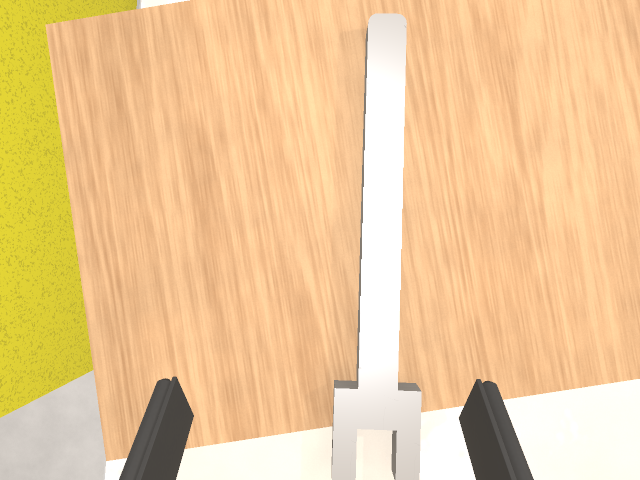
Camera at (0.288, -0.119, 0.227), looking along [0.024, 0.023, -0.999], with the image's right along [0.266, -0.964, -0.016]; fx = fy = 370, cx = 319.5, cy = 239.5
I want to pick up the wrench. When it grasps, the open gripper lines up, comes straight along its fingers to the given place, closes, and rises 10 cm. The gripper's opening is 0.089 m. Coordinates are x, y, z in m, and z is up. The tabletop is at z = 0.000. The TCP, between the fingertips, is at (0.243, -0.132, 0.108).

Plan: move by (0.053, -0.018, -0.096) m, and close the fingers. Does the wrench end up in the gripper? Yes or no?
Yes

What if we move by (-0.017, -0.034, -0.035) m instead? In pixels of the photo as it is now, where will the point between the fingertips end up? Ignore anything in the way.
(394, 427)

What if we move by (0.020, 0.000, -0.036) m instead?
(338, 315)

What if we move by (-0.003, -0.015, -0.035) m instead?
(359, 381)

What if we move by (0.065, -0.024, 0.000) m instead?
(450, 221)
